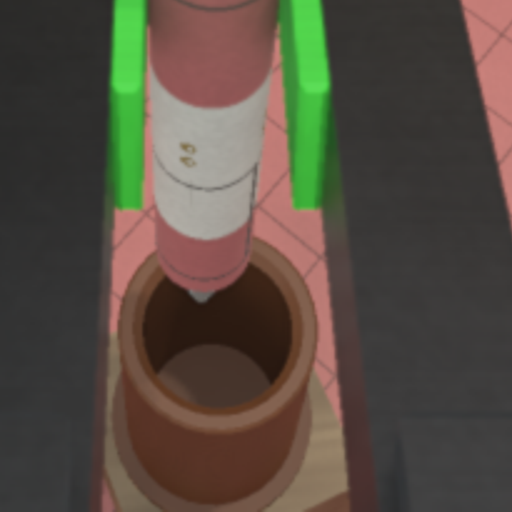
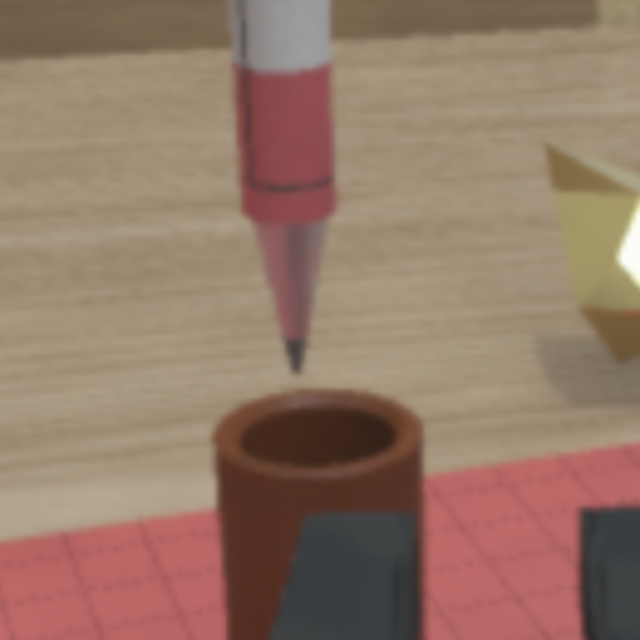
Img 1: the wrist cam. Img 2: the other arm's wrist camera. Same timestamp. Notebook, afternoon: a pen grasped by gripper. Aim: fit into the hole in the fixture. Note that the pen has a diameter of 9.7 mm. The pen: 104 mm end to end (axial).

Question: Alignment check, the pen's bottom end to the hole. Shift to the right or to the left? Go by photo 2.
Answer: Right
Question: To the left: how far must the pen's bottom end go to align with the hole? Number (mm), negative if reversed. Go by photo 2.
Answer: -2.0
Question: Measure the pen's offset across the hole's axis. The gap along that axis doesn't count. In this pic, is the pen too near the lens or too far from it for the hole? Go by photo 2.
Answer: Too near
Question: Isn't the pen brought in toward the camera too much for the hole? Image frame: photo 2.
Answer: Yes
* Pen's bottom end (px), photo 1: x=201, y=298
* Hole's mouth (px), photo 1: x=217, y=326
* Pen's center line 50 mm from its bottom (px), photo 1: x=208, y=117
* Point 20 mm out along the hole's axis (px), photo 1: x=221, y=269
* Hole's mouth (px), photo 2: x=318, y=428
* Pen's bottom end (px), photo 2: x=297, y=373
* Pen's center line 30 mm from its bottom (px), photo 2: x=283, y=95
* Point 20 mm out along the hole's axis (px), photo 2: x=310, y=253
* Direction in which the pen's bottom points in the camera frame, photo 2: [0.00, 0.89, 0.46]
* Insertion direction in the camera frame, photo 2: [0.00, 0.89, 0.46]
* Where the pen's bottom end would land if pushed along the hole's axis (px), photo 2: x=300, y=433
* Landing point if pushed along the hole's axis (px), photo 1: x=200, y=317
